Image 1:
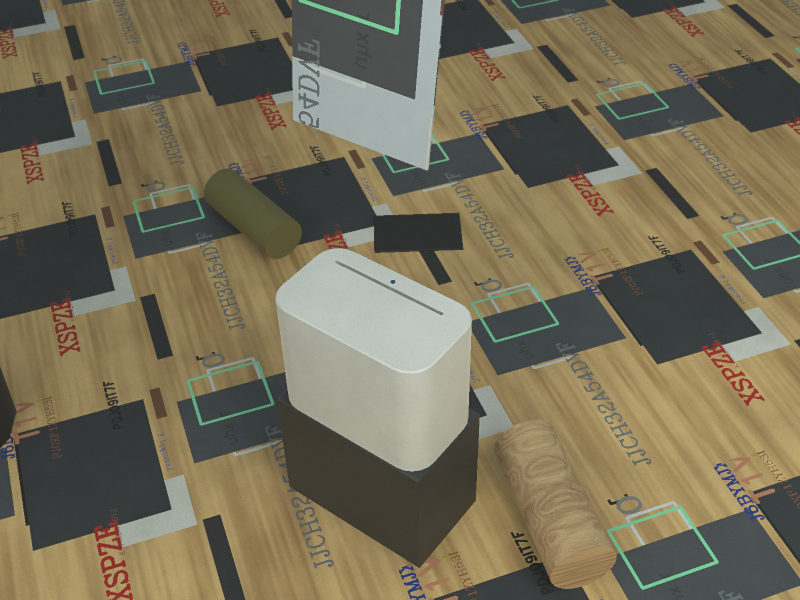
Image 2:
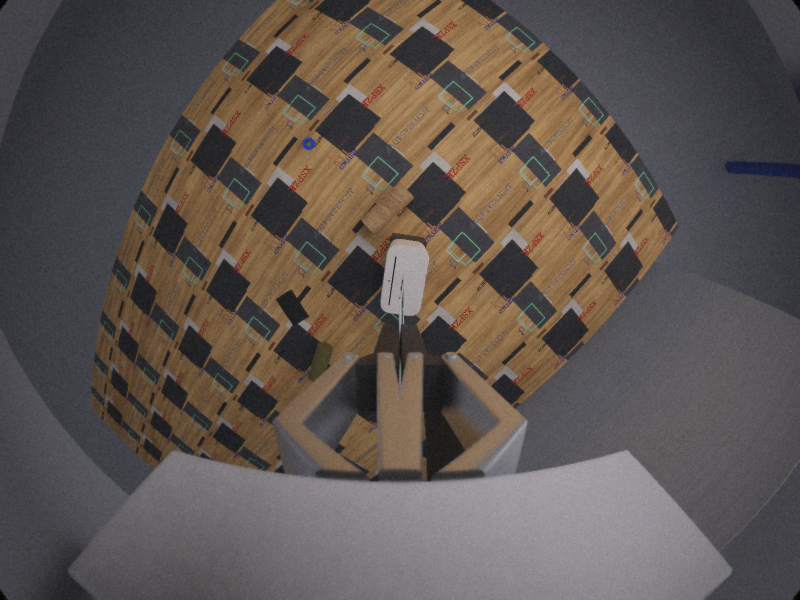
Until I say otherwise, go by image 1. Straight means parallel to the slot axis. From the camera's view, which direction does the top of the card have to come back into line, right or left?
Left
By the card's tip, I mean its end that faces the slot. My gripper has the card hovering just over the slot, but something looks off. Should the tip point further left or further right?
Further right.
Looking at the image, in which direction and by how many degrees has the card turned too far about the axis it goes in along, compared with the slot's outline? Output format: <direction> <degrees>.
counterclockwise 8
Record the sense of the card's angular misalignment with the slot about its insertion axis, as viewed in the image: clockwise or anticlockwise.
anticlockwise
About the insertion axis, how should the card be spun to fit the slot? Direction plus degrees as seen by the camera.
CW 8°
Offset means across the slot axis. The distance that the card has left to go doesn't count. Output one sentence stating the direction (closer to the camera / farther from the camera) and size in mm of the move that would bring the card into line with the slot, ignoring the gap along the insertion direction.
Move it 9.5 mm farther from the camera.
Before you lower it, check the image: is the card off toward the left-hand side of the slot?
Yes
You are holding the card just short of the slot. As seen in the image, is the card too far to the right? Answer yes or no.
No
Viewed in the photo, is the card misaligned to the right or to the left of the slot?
Left
